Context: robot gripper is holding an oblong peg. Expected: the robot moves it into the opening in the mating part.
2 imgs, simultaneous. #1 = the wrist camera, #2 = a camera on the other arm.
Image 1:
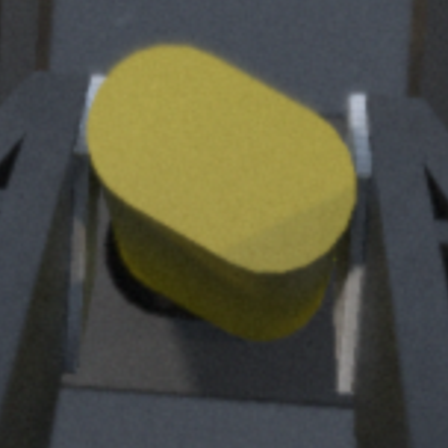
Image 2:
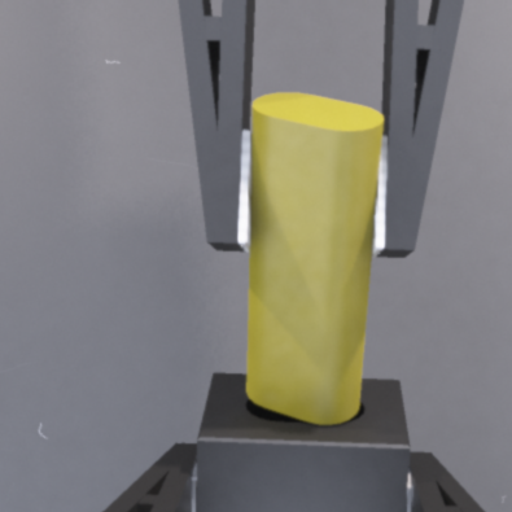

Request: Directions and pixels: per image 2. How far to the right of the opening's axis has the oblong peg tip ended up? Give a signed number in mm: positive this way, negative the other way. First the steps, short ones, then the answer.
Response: Leading end at (302, 396), opening at (305, 406)
Gap along the axis ≈ 1.8 mm
Pushed straight in, it lands at (302, 406)
Its miss has a component of 3.3 px left
Scale that way ≈ 6.29 px/mm
Offset = 3.3 / 6.29 = 0.5 mm
So: -0.5
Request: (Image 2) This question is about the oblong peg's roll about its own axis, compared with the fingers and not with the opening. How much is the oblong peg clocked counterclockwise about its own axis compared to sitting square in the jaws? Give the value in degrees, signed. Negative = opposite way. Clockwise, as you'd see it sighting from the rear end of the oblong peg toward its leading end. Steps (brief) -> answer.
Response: Across its leading end, its midline runs from (251, 380) to (355, 413)
Square in the fingers, that would run from (244, 393) to (360, 399)
So it's rolled about 26° clockwise
So: -26
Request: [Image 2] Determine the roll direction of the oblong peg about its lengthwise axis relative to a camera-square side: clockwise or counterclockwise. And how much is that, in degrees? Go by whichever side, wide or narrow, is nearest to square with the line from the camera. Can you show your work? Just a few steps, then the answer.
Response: Across its leading end, its midline runs from (251, 380) to (355, 413)
Square to the camera, that would run from (244, 393) to (360, 399)
So it's rolled about 25° clockwise
So: 25° clockwise
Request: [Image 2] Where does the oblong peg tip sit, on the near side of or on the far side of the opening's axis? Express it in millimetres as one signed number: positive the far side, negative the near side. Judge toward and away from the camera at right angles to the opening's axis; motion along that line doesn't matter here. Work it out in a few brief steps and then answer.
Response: Leading end at (302, 396), opening at (305, 406)
Gap along the axis ≈ 1.8 mm
Pushed straight in, it lands at (302, 406)
Its miss has a component of 0.5 px to the near side
Scale that way ≈ 2.75 px/mm
Offset = 0.5 / 2.75 = 0.2 mm
So: -0.2
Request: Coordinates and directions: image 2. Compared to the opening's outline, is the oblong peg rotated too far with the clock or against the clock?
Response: with
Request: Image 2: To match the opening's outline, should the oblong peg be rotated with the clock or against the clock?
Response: against
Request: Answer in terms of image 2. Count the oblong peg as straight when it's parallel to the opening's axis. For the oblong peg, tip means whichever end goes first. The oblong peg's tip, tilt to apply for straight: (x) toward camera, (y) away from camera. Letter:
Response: x
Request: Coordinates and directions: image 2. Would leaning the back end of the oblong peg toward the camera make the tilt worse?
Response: Yes
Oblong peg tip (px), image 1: (222, 250)
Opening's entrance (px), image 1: (215, 251)
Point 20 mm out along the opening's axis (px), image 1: (215, 258)
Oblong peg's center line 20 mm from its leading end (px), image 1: (221, 216)
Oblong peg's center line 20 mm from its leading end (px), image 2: (308, 285)
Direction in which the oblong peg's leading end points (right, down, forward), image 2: [-0.05, 0.86, 0.51]
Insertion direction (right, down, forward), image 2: [-0.04, 0.93, 0.37]
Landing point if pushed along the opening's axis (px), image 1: (222, 249)
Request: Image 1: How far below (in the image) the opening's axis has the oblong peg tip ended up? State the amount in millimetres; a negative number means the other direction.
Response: -0.2
